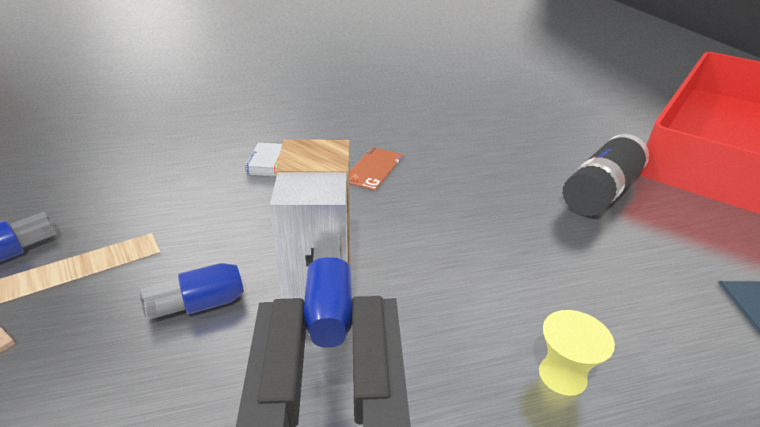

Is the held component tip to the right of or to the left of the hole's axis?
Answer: Right
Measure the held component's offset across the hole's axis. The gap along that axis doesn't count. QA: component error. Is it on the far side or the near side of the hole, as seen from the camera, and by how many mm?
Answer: Near side, 6.7 mm
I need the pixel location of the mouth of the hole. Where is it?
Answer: (321, 260)
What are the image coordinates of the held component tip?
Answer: (330, 247)
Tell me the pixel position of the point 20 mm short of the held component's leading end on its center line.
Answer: (329, 287)
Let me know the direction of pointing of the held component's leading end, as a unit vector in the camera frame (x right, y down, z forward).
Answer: [-0.05, -0.59, 0.81]
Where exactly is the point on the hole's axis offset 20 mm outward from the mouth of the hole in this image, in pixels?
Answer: (318, 301)
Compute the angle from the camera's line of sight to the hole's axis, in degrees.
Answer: 41
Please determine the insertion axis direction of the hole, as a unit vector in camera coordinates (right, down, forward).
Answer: [-0.04, -0.59, 0.81]
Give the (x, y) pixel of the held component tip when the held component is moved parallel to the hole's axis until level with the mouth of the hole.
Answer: (330, 246)
